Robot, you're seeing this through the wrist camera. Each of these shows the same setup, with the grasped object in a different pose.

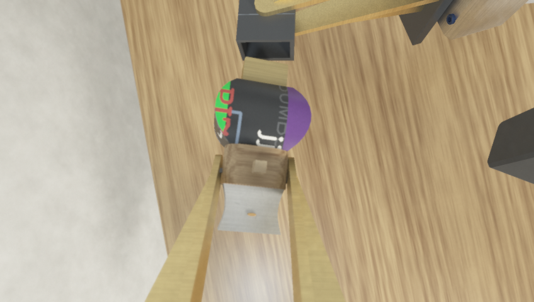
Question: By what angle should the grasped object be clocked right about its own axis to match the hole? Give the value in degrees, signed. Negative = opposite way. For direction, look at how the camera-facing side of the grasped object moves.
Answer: -17
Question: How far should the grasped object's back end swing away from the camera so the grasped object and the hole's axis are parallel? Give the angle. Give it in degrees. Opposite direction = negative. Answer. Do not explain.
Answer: -1
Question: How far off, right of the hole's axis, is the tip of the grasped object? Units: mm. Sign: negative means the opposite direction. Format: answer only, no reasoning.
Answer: 0
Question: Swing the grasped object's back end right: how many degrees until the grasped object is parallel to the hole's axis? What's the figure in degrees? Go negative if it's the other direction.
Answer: 2
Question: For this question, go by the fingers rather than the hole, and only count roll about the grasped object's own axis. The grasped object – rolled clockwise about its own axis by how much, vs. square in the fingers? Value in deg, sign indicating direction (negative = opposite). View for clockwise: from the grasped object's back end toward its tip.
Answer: 10
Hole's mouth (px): (266, 50)
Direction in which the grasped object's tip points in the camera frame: [0.09, -0.98, 0.20]

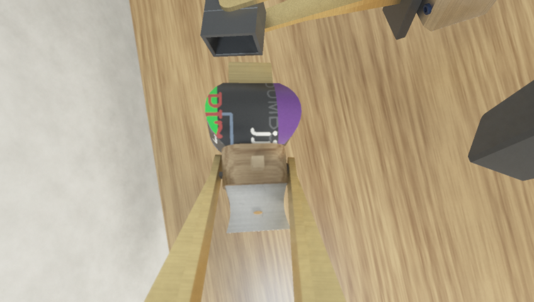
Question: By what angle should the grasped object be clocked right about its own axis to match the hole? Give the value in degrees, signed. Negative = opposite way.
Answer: -17
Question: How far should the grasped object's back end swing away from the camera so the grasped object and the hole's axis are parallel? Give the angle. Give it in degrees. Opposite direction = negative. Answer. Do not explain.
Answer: 3
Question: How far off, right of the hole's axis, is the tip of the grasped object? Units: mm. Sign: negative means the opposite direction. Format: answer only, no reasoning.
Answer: 8
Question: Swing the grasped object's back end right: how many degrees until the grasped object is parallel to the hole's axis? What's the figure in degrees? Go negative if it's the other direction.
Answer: -7
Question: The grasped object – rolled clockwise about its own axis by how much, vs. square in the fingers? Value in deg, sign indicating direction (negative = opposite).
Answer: 5
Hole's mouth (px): (232, 45)
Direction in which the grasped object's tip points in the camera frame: [-0.06, -0.96, 0.27]

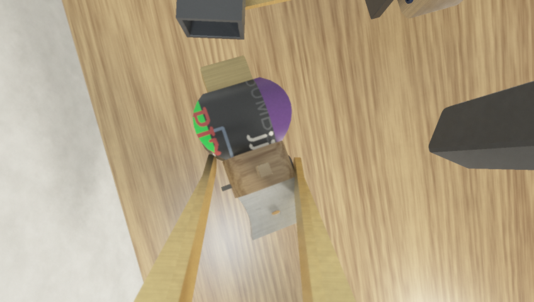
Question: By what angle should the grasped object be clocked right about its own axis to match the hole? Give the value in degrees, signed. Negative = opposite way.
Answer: -8
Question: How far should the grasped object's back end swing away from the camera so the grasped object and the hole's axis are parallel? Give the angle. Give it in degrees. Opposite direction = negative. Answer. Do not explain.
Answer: 5
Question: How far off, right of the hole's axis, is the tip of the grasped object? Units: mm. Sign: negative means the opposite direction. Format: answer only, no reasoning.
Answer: 4
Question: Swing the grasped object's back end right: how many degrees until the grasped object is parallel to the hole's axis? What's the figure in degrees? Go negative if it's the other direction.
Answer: -21
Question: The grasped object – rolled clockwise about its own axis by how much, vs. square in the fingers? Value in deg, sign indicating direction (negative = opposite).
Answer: 7
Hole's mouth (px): (212, 29)
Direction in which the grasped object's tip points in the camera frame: [-0.34, -0.94, 0.06]

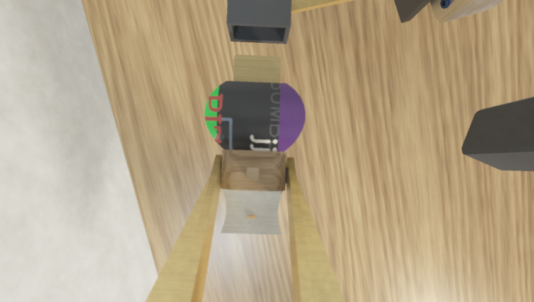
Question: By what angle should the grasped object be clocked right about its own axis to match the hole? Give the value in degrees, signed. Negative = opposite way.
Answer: 0
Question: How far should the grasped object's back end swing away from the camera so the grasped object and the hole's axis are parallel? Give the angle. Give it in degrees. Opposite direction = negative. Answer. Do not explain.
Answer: 0
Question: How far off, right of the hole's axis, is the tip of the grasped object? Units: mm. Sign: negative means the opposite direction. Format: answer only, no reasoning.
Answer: 0
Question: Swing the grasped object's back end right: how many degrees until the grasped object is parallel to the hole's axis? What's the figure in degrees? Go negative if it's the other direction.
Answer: 0
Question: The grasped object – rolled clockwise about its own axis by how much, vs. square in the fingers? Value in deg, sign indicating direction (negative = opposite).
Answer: 0
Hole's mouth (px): (258, 34)
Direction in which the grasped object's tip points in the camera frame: [0.03, -1.00, 0.04]

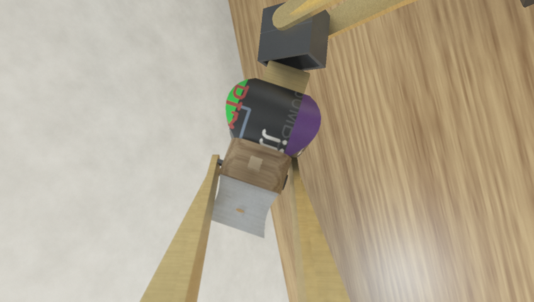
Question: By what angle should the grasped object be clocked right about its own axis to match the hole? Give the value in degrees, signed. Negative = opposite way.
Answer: -35
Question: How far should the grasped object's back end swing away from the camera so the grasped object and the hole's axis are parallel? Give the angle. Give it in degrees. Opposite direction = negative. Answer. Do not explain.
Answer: 10
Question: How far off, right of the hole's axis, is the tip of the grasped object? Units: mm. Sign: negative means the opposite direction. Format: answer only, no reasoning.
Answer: -1
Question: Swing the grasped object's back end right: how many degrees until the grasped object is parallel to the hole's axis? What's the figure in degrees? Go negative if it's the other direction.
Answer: 12
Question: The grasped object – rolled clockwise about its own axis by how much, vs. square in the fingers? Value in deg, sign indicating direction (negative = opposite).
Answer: 2
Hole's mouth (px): (291, 64)
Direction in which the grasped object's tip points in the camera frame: [0.31, -0.92, 0.25]

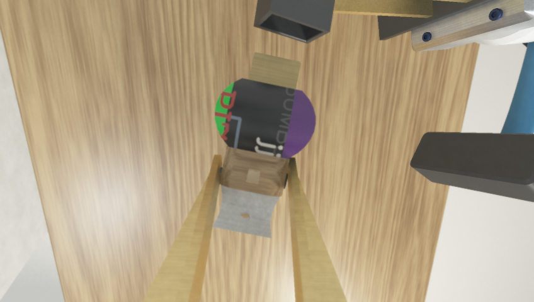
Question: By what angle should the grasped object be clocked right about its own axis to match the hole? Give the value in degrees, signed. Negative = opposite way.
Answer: 21
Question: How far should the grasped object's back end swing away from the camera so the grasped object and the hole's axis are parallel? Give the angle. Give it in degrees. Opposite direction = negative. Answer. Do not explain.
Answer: 0
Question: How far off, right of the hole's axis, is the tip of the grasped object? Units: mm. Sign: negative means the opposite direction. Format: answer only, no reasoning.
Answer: -3
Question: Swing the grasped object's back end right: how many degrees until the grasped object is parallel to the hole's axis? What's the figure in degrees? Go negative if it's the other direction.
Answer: 3
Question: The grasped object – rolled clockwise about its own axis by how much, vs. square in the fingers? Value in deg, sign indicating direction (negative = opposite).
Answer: 0
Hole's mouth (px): (290, 29)
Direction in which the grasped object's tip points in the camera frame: [0.20, -0.98, -0.02]

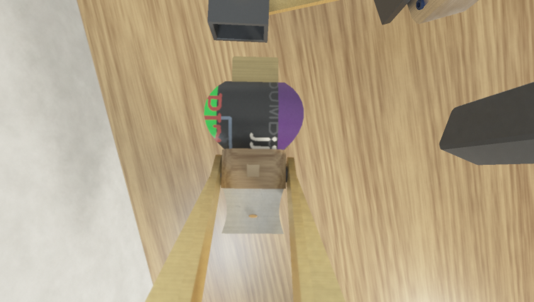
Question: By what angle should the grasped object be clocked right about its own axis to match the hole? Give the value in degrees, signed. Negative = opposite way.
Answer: 0
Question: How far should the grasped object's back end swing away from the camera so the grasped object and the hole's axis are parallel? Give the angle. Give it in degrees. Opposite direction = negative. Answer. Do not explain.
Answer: 2
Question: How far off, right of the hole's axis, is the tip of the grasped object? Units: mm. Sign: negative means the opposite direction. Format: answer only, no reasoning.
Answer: 7
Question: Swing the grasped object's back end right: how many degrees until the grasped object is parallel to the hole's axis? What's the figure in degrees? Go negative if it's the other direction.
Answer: -1
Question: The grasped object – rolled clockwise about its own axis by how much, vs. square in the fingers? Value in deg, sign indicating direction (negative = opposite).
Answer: 0
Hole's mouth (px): (239, 32)
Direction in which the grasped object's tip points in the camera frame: [0.01, -0.99, 0.10]

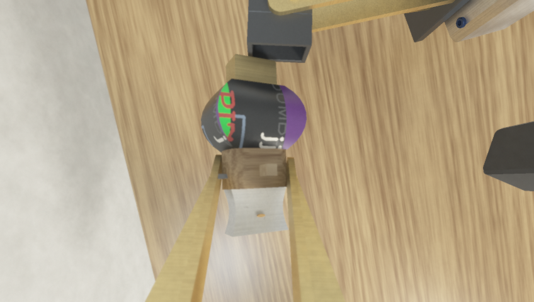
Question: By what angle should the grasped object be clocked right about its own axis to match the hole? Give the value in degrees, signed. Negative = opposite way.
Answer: -26
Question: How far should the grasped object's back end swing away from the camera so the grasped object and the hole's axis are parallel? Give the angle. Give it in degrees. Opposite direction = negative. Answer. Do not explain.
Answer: 0
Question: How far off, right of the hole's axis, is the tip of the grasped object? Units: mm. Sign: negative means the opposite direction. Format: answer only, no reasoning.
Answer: -11
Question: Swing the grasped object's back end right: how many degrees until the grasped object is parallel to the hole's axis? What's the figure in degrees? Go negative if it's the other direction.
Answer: -4
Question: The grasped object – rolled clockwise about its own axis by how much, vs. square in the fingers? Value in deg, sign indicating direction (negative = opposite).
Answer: 26
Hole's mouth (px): (277, 53)
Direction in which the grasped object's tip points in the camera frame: [-0.04, -0.99, 0.11]
